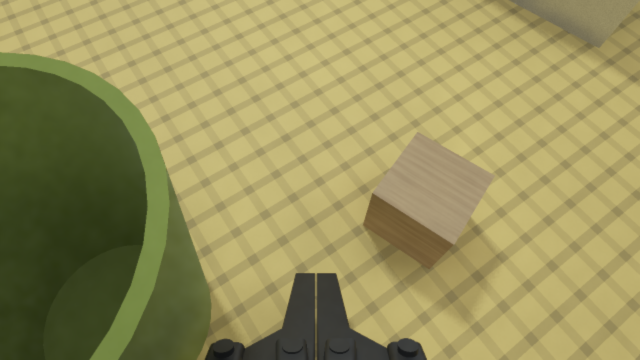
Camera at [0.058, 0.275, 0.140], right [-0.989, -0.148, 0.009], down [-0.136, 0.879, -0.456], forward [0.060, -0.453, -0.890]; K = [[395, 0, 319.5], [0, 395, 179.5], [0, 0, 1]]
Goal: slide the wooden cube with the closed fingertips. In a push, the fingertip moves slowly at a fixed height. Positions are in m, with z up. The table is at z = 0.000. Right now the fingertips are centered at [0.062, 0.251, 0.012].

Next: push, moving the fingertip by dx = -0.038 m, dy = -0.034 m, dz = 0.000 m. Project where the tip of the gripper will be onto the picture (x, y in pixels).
[437, 215]

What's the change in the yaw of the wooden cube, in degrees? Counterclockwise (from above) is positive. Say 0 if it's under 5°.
37
